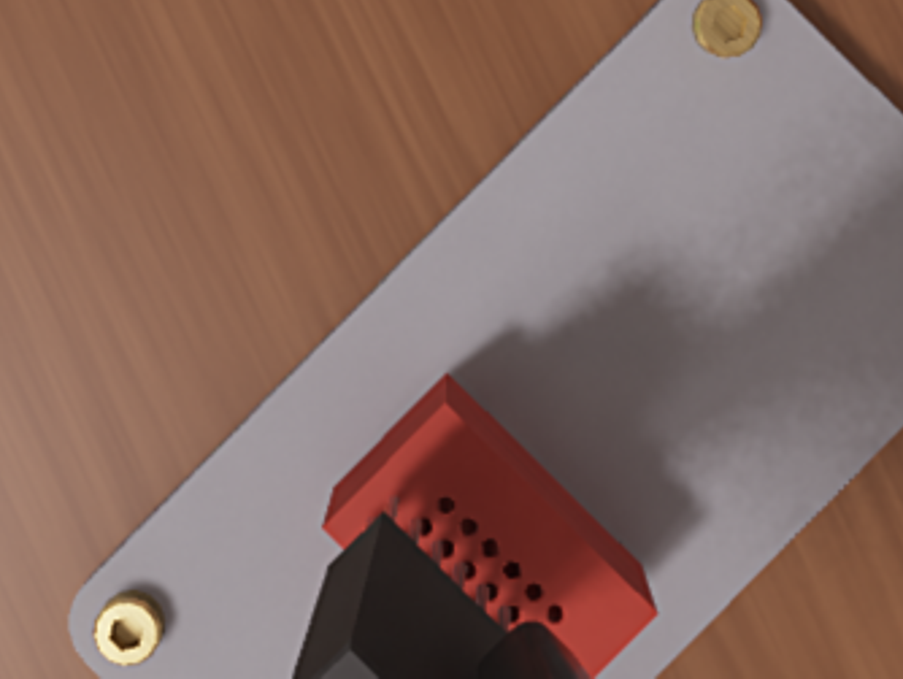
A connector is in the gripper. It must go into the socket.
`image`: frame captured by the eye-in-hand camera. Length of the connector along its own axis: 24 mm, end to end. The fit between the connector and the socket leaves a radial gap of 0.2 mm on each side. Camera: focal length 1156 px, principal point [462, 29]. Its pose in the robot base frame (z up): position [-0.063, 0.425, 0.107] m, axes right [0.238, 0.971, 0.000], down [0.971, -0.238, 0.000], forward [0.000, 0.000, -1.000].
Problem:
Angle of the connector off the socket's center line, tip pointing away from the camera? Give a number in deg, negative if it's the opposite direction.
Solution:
-3
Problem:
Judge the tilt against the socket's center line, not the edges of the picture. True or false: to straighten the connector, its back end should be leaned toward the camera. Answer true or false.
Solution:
true
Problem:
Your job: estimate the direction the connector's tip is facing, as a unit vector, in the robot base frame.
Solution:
[-0.04, 0.06, -1.00]
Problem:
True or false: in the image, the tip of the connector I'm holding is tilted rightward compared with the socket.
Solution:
True
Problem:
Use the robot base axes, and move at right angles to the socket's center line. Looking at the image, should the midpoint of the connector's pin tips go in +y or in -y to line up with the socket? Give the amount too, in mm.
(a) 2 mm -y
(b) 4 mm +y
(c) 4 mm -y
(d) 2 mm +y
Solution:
b
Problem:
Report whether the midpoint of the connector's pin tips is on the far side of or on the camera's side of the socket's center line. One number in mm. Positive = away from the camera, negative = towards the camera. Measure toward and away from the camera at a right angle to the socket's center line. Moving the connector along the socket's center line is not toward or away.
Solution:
-1
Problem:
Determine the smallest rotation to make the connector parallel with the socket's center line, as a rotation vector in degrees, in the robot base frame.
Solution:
[-4, -2, 0]
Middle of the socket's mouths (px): [490, 571]
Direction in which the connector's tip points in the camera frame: [0.05, -0.05, 1.00]
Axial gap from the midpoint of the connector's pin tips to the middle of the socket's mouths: 0 mm
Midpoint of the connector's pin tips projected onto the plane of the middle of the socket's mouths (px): [438, 565]
